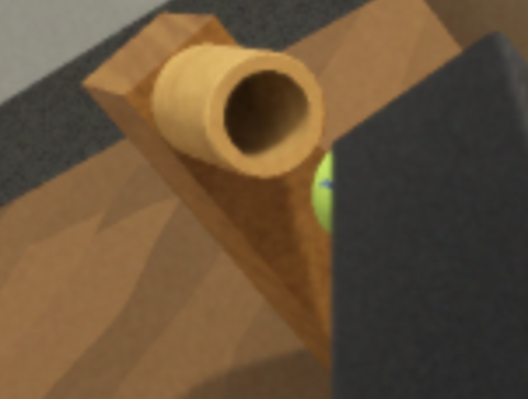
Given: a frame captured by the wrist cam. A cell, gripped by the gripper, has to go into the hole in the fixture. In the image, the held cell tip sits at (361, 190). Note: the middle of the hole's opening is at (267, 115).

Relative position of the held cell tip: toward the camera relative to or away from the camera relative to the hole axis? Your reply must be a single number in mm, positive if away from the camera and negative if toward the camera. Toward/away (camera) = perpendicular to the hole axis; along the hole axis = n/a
-3.1

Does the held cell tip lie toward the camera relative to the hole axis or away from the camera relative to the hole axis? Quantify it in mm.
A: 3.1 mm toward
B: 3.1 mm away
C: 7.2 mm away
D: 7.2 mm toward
A

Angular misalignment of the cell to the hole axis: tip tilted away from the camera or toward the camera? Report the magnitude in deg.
Can't tell exactly from this view: probably between 24.0 degrees toward and 6.0 degrees away. A closer look or another angle would help.

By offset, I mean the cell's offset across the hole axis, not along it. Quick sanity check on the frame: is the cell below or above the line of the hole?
Below

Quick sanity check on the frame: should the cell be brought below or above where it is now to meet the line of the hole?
Above

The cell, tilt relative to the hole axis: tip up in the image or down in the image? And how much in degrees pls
Can't tell exactly from this view: somewhere between 21.0 degrees up and 8.0 degrees down. A closer look or another angle would help.
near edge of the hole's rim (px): (225, 103)
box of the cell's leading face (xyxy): [312, 137, 407, 242]
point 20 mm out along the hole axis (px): (325, 130)
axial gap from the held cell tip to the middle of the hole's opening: 41.6 mm
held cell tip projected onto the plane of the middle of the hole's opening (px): (232, 148)
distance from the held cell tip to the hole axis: 5.8 mm
